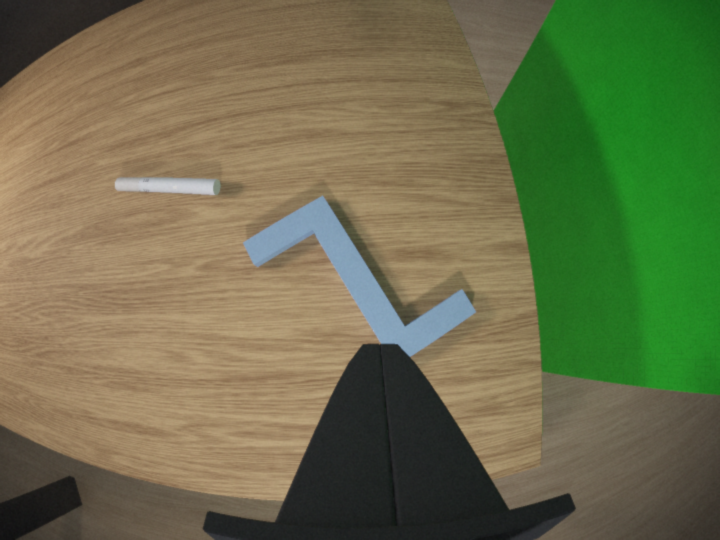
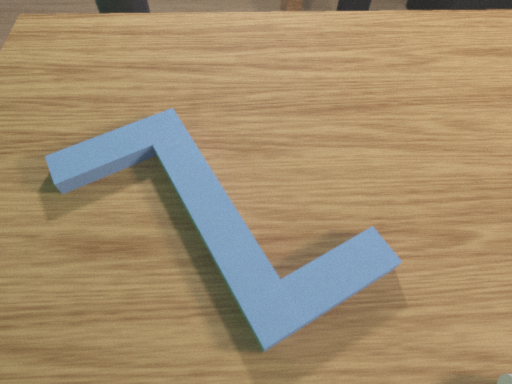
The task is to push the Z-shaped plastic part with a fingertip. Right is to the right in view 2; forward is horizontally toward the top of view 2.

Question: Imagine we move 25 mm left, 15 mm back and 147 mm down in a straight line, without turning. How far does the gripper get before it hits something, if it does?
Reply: About 131 mm
